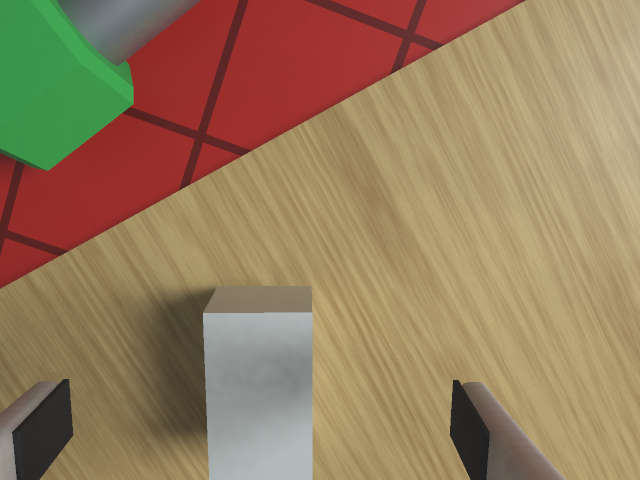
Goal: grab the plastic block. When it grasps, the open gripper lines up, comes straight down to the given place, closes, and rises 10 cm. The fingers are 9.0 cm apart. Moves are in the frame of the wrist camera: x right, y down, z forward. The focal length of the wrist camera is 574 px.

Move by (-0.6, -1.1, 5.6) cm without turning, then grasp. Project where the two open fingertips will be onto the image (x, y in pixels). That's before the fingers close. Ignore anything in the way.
(127, 323) and (395, 325)

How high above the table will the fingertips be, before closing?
0.5 cm

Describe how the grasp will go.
It's held firmly, and lifts cleanly.

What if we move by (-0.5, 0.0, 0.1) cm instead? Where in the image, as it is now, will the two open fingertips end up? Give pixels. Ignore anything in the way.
(51, 406) and (428, 406)
